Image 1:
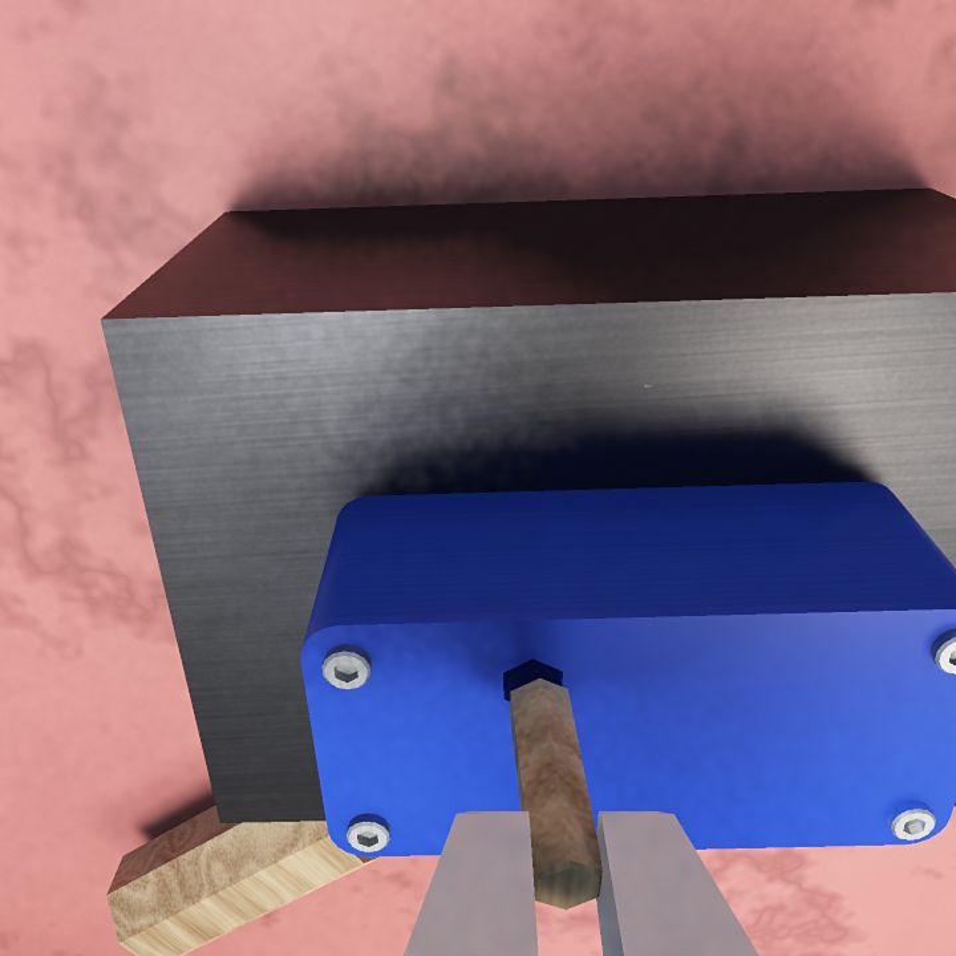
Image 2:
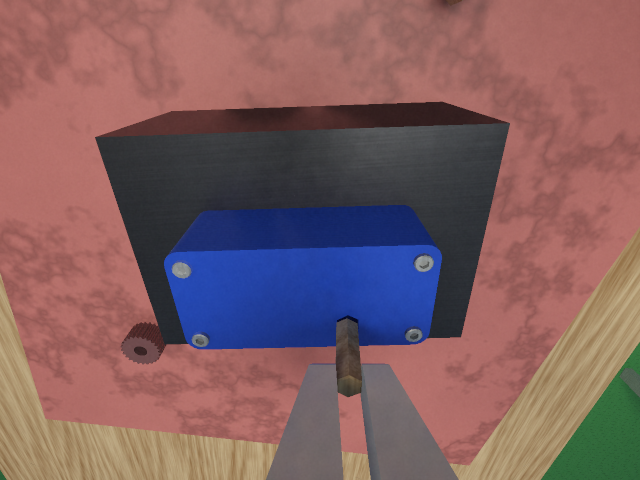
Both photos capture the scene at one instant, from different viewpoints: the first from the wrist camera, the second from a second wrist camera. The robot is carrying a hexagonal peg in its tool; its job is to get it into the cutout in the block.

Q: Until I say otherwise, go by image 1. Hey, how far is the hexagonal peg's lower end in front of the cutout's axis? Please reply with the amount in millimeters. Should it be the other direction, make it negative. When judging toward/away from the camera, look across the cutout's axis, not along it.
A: -1
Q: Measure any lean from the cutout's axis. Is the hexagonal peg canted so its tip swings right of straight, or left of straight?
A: Left
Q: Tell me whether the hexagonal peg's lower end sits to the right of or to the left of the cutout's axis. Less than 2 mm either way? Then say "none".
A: none
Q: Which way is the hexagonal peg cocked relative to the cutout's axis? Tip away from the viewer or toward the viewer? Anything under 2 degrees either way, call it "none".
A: Toward
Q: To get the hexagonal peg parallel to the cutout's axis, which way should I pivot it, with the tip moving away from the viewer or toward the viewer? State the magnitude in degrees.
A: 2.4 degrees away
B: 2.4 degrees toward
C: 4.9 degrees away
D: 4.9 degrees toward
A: C
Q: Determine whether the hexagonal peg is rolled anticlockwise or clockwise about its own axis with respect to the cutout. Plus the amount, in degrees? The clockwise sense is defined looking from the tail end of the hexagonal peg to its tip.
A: 1.9 degrees clockwise
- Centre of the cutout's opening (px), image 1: x=533, y=685
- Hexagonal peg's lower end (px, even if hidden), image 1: x=538, y=699
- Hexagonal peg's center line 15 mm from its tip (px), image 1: x=555, y=807
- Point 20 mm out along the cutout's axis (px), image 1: x=543, y=820
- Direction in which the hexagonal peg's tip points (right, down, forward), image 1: [-0.06, -0.54, 0.84]
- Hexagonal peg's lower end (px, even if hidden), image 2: x=346, y=327
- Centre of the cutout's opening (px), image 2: x=347, y=324
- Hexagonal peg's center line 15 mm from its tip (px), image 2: x=347, y=361
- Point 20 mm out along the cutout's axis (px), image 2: x=353, y=375
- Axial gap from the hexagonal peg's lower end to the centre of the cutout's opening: 2 mm
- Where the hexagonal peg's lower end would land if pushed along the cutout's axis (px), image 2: x=346, y=323
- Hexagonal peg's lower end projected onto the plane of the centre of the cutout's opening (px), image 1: x=537, y=689
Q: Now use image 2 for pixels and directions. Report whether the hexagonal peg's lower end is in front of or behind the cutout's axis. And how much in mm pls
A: 1 mm in front
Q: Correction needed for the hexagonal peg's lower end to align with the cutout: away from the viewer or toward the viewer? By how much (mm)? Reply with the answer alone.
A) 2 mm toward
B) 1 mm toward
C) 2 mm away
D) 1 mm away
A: D
